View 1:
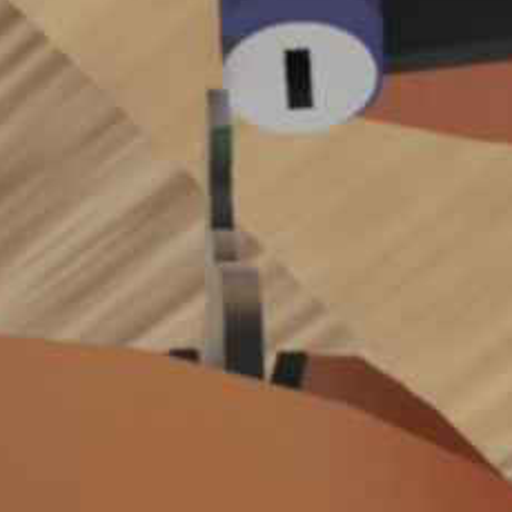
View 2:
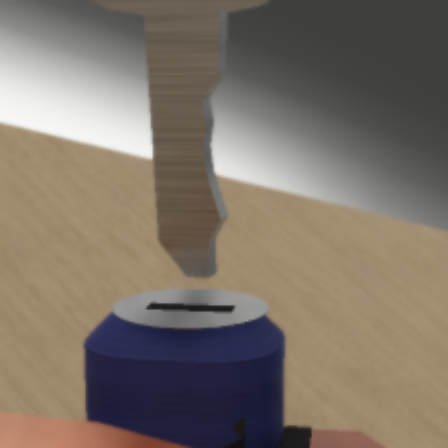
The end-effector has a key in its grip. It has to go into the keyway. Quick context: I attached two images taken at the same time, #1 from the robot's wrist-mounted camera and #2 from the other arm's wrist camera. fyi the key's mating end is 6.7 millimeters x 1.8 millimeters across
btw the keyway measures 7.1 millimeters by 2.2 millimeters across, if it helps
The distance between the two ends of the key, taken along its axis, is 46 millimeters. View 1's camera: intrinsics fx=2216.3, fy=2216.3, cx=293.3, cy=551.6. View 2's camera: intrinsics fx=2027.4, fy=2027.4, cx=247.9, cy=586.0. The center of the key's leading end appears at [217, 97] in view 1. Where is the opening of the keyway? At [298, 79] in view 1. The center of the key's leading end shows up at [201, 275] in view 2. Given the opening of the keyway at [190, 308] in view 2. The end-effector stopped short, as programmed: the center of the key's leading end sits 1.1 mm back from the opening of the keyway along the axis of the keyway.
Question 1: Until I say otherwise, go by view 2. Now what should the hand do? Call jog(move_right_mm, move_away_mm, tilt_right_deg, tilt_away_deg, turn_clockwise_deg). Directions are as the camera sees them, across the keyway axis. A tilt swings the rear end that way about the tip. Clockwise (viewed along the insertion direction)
jog(-0.9, -6.7, 3, -1, -10)
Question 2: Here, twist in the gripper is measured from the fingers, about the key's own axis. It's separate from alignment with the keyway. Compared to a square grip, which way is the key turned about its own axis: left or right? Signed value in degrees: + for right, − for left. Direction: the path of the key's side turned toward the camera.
-10.2
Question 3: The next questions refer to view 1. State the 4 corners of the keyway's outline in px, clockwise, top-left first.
[283, 48], [310, 46], [313, 108], [287, 109]
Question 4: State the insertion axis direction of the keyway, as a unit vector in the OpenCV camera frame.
[-0.05, -0.85, 0.53]
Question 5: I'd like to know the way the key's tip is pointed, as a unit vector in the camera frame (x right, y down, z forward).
[-0.04, -0.87, 0.48]
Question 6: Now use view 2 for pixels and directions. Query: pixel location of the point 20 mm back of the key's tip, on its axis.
[187, 29]
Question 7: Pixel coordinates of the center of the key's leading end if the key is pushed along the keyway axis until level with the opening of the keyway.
[201, 288]
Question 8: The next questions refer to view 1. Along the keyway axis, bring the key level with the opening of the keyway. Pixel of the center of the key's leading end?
[216, 87]
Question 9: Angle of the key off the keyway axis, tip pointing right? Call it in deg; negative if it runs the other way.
0.8
